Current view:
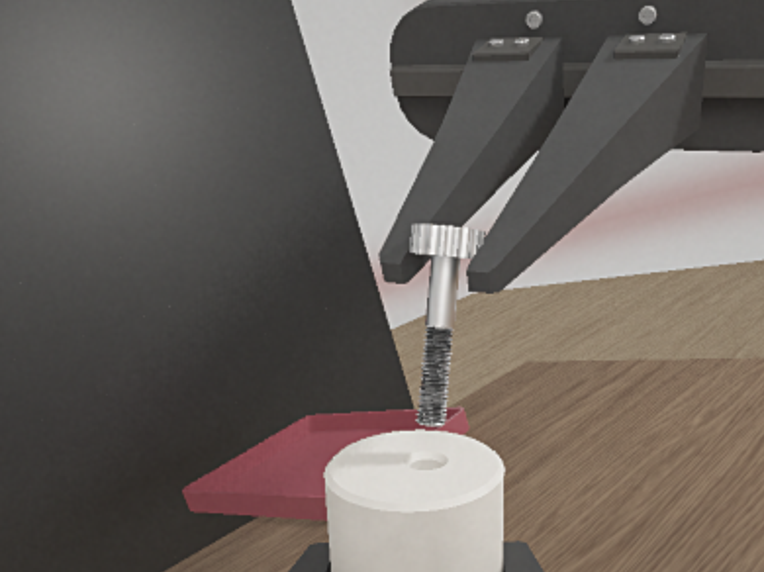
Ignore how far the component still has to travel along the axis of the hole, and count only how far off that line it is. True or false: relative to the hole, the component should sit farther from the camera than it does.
False
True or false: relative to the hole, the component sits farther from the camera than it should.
True
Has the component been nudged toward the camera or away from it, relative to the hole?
Away from it
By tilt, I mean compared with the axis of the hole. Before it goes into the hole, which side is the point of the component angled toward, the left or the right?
It's angled toward the left.
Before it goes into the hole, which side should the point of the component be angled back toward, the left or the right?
It should be angled back toward the right.
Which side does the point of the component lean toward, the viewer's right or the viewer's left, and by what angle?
The viewer's left, 6°
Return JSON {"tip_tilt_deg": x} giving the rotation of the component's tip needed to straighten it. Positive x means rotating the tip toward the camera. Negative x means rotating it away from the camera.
{"tip_tilt_deg": -10}
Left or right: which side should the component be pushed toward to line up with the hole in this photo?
left
